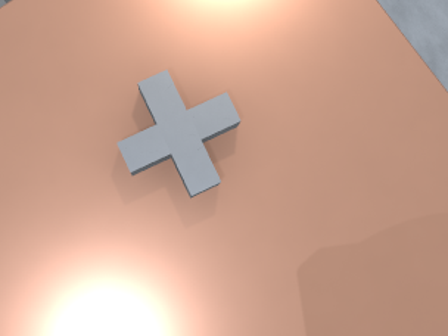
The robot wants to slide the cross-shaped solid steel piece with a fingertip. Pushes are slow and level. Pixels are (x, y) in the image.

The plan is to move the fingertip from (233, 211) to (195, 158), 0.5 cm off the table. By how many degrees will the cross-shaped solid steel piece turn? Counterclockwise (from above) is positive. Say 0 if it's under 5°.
0

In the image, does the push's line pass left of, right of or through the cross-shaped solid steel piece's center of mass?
Through it

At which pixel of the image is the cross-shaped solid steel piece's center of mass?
(178, 134)
